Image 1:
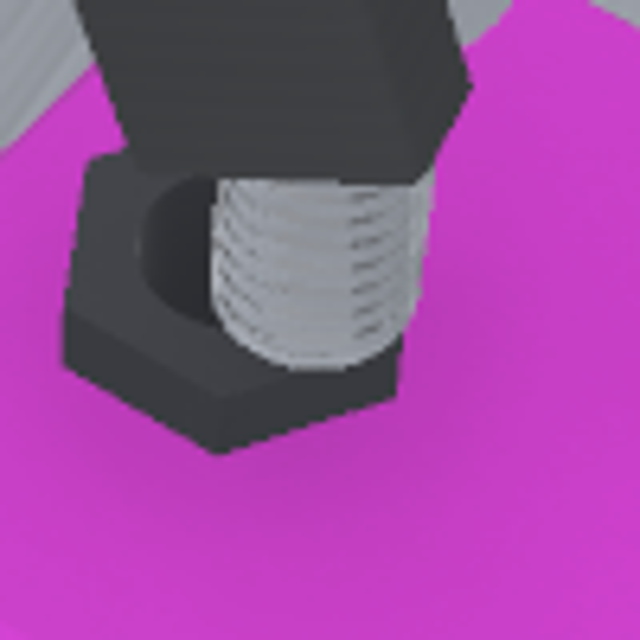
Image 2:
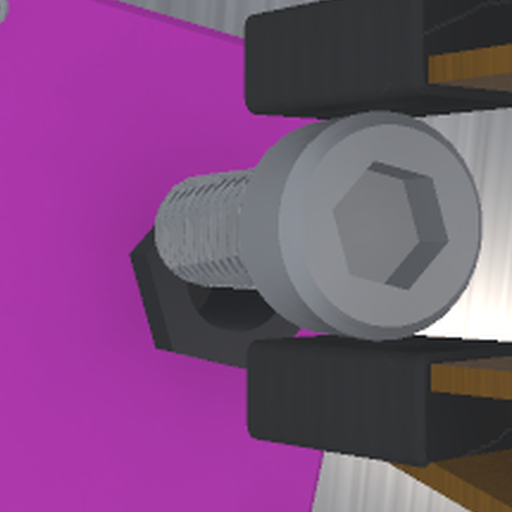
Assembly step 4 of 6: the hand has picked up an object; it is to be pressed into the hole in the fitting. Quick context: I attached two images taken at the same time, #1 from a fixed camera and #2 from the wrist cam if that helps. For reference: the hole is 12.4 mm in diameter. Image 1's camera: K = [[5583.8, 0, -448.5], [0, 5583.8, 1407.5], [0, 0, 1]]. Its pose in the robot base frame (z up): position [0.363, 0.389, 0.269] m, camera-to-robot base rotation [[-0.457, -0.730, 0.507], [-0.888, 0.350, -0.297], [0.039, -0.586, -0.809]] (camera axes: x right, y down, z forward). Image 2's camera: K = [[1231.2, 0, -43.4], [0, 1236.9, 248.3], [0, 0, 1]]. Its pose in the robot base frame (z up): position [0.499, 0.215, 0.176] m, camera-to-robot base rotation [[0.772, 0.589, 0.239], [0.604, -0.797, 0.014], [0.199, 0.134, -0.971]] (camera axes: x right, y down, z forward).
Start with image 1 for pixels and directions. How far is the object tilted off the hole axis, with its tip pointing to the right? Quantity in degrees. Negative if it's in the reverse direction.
0.0
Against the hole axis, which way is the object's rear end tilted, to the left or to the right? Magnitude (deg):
0.0°
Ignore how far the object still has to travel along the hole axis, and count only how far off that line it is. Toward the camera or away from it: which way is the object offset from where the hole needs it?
Toward
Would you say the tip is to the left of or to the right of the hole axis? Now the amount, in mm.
4 mm right
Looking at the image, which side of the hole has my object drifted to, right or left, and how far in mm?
Right, 4 mm
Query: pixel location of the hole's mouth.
(242, 248)
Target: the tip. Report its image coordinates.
(313, 294)
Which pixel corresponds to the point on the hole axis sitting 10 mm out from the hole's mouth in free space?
(253, 128)
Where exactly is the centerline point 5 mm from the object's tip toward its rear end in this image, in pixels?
(319, 234)
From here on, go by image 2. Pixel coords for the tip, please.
(202, 230)
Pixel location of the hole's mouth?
(237, 277)
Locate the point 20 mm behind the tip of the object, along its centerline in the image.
(294, 228)
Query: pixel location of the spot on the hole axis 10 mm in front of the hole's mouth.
(280, 279)
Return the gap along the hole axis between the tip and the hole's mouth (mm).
4
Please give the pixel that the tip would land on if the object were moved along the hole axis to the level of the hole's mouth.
(186, 231)
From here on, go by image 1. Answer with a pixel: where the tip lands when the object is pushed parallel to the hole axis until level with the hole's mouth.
(308, 345)
